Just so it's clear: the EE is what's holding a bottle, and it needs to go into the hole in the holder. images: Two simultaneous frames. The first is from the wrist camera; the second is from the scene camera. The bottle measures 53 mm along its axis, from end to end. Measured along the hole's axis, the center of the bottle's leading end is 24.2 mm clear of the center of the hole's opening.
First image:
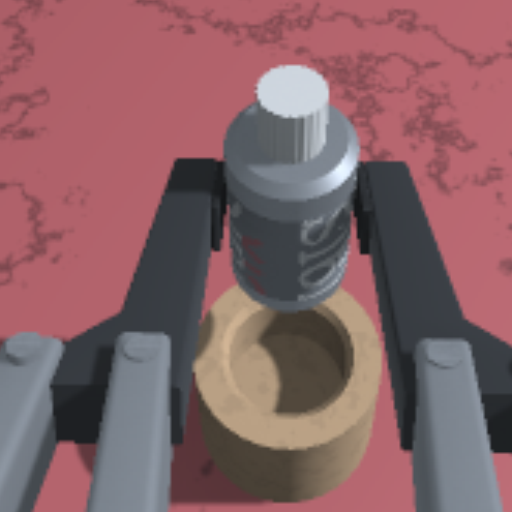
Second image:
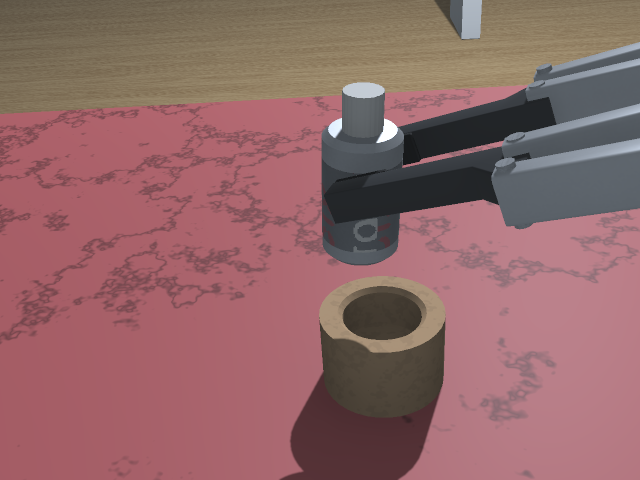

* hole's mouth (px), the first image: (287, 352)
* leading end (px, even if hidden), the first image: (288, 263)
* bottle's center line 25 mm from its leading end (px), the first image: (290, 192)
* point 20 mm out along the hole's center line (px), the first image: (288, 303)
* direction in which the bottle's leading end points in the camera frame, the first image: [0.01, 0.73, 0.69]
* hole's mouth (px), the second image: (381, 311)
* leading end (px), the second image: (360, 247)
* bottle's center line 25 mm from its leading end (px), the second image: (361, 179)
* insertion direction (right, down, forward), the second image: [0.06, 0.85, 0.52]
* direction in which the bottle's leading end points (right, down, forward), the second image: [0.01, 0.84, 0.54]
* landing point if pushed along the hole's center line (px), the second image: (362, 308)
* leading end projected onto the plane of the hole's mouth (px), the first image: (287, 324)

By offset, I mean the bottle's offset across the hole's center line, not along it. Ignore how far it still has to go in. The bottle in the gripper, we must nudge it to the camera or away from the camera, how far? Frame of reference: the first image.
To the camera, 6.8 mm.

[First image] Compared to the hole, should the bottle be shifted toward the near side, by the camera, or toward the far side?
Toward the near side, 6.8 mm.

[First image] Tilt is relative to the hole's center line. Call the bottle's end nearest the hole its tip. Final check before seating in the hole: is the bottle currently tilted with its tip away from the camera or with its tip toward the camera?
It is tilted with its tip 3° away from the camera.

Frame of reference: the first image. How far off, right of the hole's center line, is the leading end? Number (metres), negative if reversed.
-0.0002

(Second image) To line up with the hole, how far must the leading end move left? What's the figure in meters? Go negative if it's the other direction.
-0.0065
